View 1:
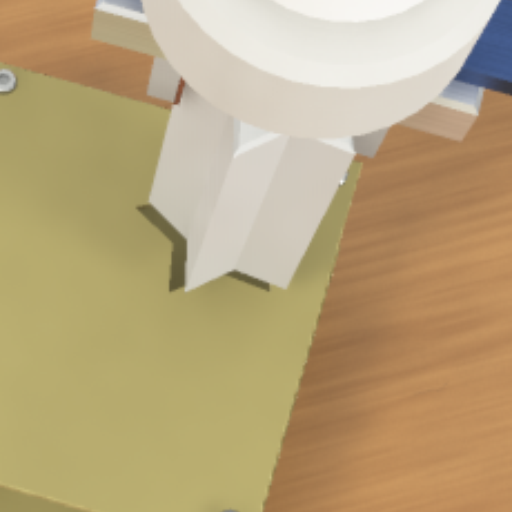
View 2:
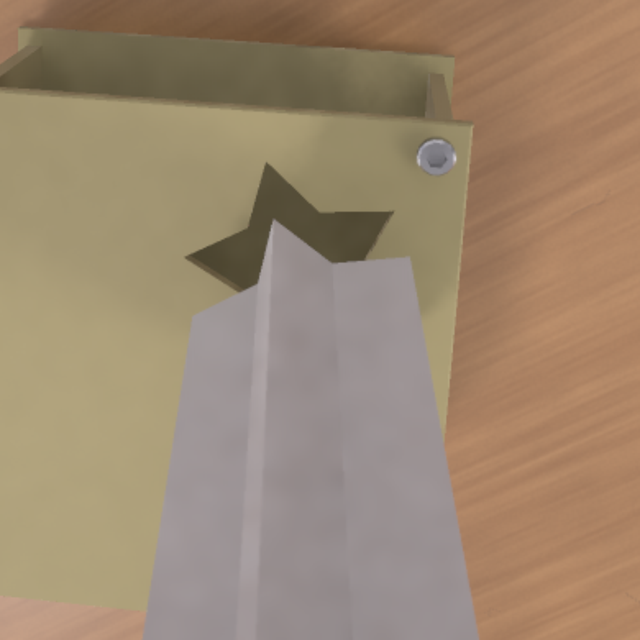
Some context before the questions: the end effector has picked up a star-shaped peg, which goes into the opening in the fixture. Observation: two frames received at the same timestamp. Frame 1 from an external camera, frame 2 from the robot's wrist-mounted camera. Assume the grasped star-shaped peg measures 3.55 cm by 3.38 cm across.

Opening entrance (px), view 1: (217, 230)
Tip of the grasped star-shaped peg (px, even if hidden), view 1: (230, 226)
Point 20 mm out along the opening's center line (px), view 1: (223, 186)
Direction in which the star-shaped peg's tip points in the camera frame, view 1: [-0.09, 0.27, 0.96]
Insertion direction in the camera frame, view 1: [-0.05, 0.43, 0.90]
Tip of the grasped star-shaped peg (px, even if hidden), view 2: (311, 311)
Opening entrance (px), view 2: (296, 266)
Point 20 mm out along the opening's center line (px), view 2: (285, 329)
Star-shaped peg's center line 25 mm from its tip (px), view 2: (313, 429)
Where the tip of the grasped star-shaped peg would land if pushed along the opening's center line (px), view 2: (314, 284)
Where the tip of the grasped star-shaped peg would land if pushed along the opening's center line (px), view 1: (227, 245)

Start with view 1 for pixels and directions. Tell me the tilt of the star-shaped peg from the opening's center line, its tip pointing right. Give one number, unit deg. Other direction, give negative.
-3.9

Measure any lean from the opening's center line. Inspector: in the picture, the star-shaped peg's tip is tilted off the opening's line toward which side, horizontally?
Left

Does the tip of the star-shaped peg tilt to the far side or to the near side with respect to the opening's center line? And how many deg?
8.9° to the far side

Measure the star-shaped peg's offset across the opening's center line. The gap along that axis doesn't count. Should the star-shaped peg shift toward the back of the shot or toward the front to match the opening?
Toward the back

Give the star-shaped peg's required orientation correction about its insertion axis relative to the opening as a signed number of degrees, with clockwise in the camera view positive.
2.4°

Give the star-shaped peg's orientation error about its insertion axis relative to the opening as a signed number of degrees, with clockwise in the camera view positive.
-2.4°
